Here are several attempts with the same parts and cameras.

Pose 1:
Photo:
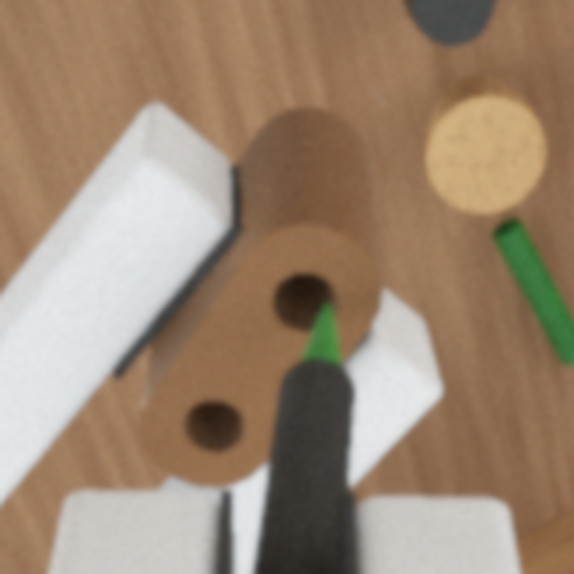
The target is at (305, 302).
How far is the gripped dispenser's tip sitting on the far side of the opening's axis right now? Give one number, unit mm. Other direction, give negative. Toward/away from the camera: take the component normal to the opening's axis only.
1
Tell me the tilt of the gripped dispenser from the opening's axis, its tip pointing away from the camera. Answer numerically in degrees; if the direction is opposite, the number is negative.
0
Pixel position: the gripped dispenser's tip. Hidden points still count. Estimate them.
(327, 309)
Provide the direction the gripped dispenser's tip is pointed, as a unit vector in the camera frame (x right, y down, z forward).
[0.05, -0.67, 0.74]

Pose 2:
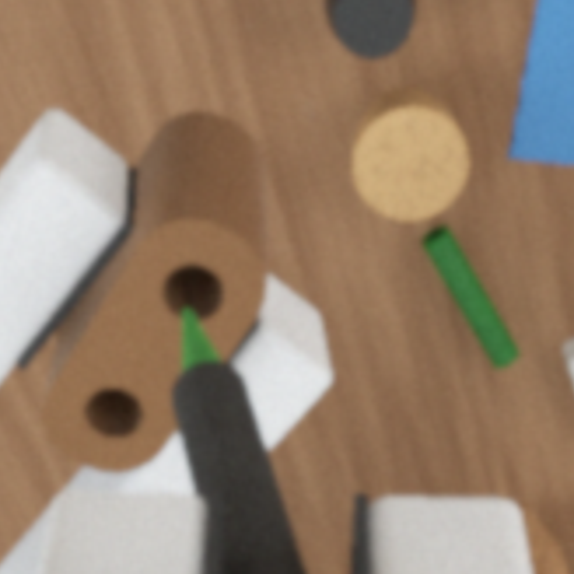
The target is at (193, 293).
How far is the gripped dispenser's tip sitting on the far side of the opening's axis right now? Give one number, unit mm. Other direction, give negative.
-3
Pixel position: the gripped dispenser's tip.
(187, 313)
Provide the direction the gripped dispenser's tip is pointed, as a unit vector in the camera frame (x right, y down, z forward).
[-0.21, -0.65, 0.73]

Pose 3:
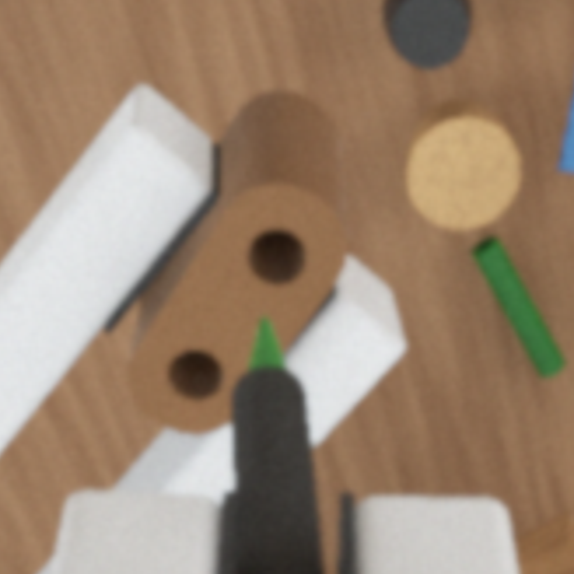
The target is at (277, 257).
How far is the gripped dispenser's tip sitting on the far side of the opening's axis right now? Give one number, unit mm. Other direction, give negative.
-1
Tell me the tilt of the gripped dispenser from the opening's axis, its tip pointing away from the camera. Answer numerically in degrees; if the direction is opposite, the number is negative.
0
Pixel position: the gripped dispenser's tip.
(264, 320)
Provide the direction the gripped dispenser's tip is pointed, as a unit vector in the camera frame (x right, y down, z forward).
[-0.07, -0.65, 0.76]

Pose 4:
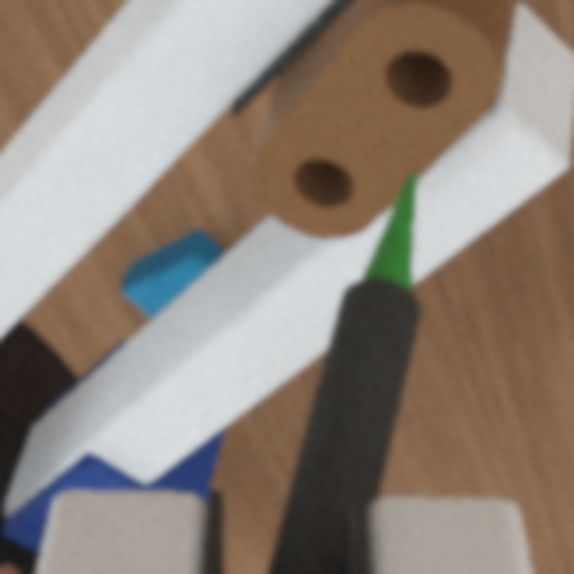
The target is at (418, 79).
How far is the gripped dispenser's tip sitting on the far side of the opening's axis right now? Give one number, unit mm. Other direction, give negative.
0
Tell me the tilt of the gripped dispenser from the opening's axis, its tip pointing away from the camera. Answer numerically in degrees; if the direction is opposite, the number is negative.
0
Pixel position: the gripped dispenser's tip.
(412, 178)
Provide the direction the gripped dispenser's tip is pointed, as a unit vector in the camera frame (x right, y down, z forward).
[0.20, -0.87, 0.46]

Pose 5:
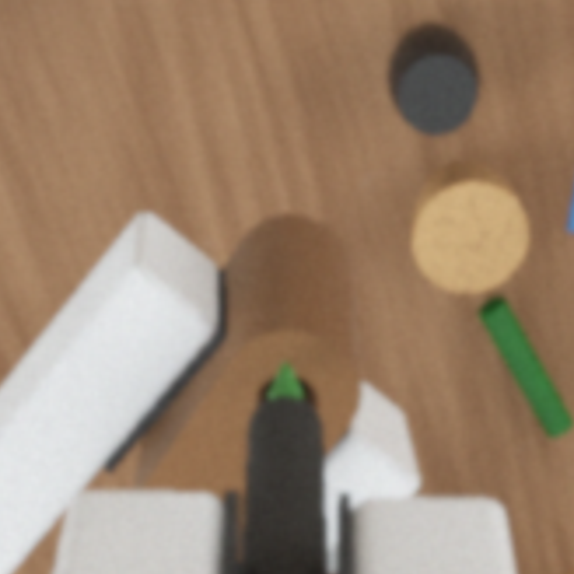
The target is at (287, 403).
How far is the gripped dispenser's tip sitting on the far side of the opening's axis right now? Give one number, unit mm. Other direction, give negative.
-5
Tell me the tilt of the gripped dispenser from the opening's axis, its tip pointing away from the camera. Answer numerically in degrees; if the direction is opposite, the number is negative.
6
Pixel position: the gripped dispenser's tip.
(285, 366)
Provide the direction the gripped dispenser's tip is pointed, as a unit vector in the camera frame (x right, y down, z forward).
[-0.04, -0.56, 0.83]

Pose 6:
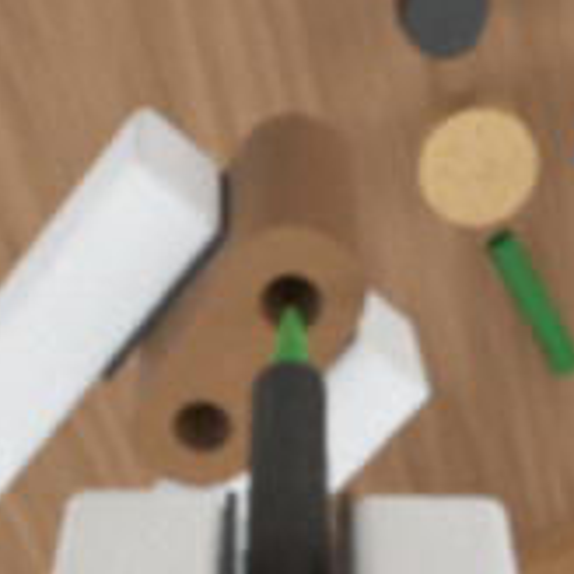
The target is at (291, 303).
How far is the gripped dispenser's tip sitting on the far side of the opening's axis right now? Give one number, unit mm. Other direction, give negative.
0
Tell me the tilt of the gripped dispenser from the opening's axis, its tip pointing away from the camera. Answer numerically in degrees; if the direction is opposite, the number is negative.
0
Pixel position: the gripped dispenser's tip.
(291, 311)
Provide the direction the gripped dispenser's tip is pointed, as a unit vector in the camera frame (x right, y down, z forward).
[-0.02, -0.66, 0.75]

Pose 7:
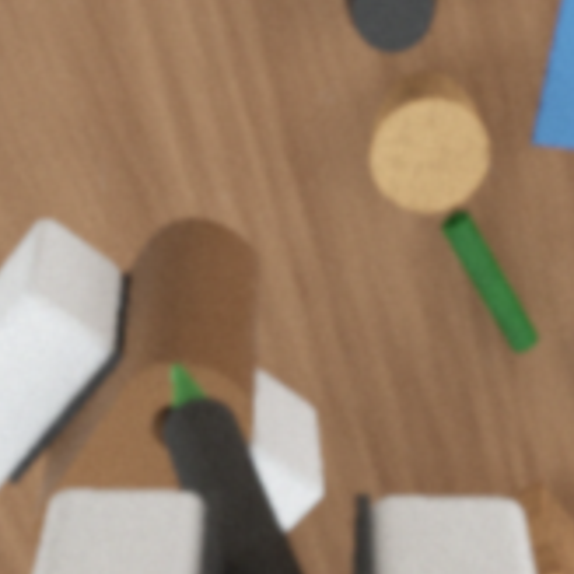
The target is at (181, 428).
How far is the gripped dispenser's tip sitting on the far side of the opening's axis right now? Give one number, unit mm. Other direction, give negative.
-9
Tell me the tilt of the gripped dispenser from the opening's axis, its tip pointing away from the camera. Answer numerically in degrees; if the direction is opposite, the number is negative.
13
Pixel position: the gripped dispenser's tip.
(177, 367)
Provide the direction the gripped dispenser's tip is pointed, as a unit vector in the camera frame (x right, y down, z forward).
[-0.24, -0.55, 0.80]

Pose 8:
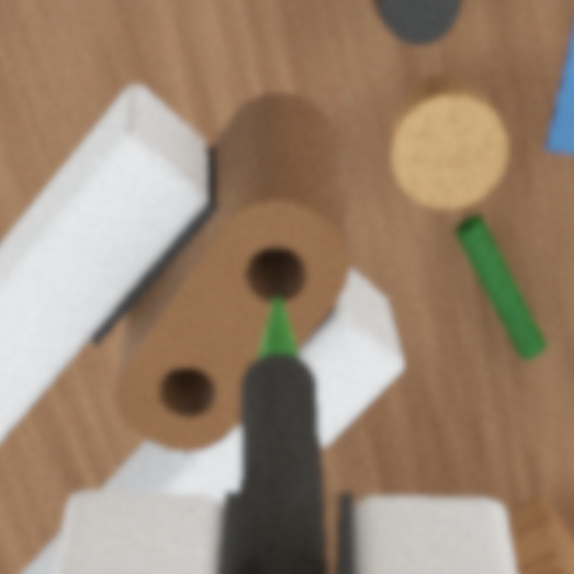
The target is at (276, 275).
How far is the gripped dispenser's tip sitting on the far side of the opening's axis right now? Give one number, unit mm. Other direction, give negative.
-3
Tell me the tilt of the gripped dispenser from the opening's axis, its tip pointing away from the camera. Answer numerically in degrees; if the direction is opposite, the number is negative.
-1
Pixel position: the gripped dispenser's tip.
(277, 301)
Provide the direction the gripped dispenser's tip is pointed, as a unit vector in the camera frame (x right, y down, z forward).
[-0.05, -0.68, 0.73]
